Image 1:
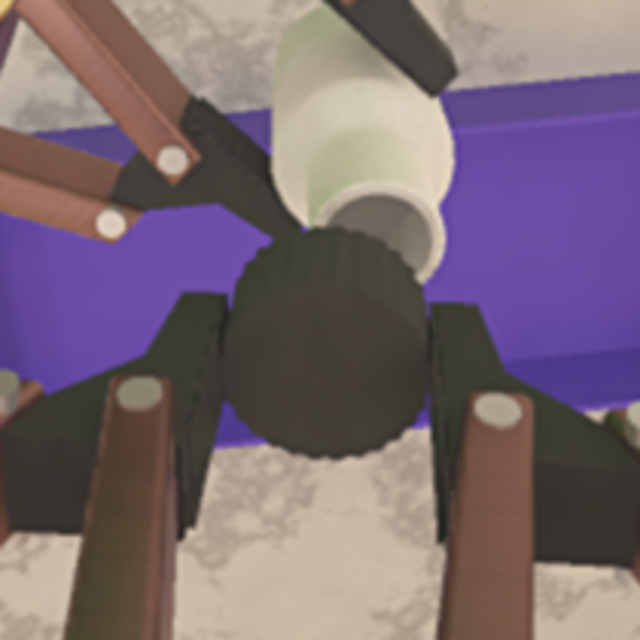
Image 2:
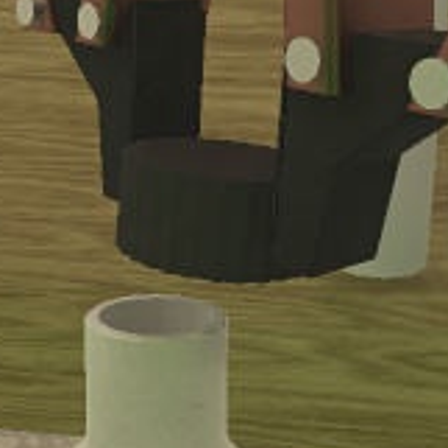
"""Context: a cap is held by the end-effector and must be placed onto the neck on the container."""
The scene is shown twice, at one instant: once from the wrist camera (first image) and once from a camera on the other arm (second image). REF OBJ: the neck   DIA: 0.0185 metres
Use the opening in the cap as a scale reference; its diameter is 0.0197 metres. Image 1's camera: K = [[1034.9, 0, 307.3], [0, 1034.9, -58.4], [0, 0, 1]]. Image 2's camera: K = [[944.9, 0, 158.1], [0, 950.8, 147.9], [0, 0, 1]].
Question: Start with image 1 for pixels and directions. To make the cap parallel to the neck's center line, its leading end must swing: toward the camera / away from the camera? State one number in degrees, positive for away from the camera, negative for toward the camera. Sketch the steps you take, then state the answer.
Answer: Leading end at [329, 311]
10 mm back along its center line: [325, 364]
If it were straight, that would be at [333, 362]
The difference has a component of 1.9 px away from the camera
At about 7.24 px/mm, that's 1.9 / 7.24 = 0.3 mm
Its rear end leans asin(0.3 / 10) = 2° that way, so its leading end points toward the camera
Answer: 2

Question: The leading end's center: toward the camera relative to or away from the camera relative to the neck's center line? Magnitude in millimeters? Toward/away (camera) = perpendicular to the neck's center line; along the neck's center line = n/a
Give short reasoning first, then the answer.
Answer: Image 1: leading end at [329, 311], neck at [377, 243]
Image 2: leading end at [215, 249], neck at [156, 315]
Let g be the gap along the axis, d the offset away from image 1's camera, and s the offset to the right in image 1
s ≈ -7.3 mm
In image 1 it looks 7.2 mm out along the axis: 0.53 g + 0.85 d + 0.04 s = 7.2
In image 2 it looks 8.0 mm out along the axis: 0.95 g + 0.23 d + 0.21 s = 8.0
Solving: g = 9.3 mm, d = 3.0 mm
Answer: Away, 3.0 mm

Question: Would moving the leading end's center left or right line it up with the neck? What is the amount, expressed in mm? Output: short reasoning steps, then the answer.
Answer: Leading end at [329, 311], neck at [377, 243]
Gap along the axis ≈ 9.3 mm
Pushed straight on, it lands at [326, 269]
Its miss has a component of 53.4 px left
Scale that way ≈ 7.36 px/mm
Offset = 53.4 / 7.36 = 7.3 mm
Answer: Right, 7.3 mm

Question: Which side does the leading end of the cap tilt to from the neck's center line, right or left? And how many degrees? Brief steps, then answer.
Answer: Leading end at [329, 311]
10 mm back along its center line: [325, 364]
If it were straight, that would be at [333, 362]
The difference has a component of 8.1 px left
At about 8.44 px/mm, that's 8.1 / 8.44 = 1.0 mm
Its rear end leans asin(1.0 / 10) = 6° that way, so its leading end points right
Answer: Right, 6 deg
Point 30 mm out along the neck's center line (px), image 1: [402, 395]
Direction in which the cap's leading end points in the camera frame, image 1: [0.07, -0.30, 0.95]
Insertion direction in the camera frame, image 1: [-0.03, -0.26, 0.96]
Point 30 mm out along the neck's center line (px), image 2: [156, 81]
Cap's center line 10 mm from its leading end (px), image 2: [223, 171]
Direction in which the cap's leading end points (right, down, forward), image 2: [-0.09, 0.98, 0.19]
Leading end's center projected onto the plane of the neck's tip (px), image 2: [214, 321]

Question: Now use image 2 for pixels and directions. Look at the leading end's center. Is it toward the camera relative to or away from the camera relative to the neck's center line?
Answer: Toward

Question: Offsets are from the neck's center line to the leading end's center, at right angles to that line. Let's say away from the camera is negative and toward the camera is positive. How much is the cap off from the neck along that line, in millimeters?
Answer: +2.5 mm
